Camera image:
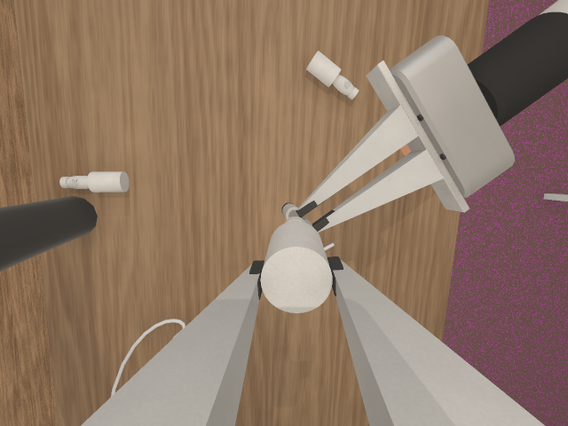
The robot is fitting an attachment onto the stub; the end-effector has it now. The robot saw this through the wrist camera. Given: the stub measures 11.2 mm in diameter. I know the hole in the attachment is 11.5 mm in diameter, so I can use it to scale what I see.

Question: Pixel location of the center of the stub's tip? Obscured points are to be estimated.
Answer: (305, 227)
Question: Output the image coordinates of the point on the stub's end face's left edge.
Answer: (297, 227)
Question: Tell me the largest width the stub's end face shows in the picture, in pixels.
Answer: 15
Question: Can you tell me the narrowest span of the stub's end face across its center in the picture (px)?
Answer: 14
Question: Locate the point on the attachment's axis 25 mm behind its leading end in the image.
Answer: (295, 237)
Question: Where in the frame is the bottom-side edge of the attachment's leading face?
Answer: (295, 238)
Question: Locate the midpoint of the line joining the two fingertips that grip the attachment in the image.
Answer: (296, 265)
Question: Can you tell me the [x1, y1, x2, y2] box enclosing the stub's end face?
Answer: [297, 219, 312, 234]
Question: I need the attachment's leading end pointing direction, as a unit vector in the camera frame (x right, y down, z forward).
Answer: [0.03, -0.21, 0.98]
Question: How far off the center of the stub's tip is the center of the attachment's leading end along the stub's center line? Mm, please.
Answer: Can't tell exactly from nearly end-on: about 0 to 9 mm. A side view would help.
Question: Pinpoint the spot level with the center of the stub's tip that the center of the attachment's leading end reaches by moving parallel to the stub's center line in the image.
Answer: (295, 227)
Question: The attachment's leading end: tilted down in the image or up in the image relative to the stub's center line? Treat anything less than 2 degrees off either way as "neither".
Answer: Up
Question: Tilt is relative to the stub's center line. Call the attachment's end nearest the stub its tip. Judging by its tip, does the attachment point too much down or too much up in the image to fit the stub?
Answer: up
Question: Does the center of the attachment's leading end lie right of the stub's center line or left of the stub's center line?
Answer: Left
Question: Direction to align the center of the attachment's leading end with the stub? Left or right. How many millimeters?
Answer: 7.7 mm right
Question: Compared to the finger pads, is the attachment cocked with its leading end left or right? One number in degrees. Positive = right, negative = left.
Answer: 0.0
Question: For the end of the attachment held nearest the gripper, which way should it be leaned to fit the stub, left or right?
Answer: right
